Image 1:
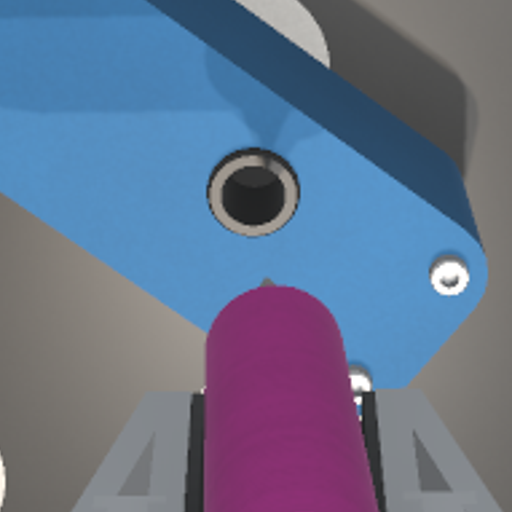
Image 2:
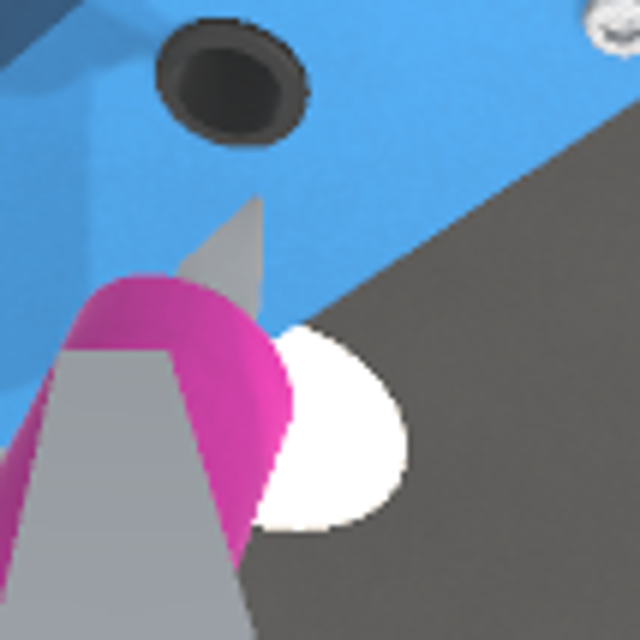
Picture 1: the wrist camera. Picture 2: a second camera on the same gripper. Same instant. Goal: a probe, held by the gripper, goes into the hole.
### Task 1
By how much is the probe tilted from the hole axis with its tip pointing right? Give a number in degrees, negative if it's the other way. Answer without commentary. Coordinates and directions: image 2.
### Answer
+7.1

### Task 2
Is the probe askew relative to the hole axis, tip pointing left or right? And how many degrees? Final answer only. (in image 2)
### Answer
7.1 degrees right

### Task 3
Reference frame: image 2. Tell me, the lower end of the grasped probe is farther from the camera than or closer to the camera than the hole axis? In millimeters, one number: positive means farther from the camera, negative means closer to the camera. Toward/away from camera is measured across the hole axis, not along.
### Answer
-2

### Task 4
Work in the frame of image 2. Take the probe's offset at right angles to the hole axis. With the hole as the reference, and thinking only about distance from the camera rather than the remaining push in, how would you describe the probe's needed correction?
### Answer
Further from the camera

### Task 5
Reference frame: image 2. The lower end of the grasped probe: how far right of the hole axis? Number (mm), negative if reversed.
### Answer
+4

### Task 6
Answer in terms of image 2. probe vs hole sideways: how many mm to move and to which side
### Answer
4 mm, left
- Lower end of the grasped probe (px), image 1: (266, 281)
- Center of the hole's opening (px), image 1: (253, 196)
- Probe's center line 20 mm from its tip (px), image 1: (277, 382)
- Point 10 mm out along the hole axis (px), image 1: (252, 243)
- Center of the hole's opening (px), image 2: (229, 91)
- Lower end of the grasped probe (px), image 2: (257, 201)
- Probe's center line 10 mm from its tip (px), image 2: (208, 311)
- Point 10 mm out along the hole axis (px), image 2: (198, 197)
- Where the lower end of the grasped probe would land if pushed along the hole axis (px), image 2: (287, 85)
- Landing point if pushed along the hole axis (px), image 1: (267, 227)

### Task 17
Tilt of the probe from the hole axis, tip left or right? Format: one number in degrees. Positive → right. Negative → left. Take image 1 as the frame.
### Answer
-2.9

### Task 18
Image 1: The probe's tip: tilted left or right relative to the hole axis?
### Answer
Left
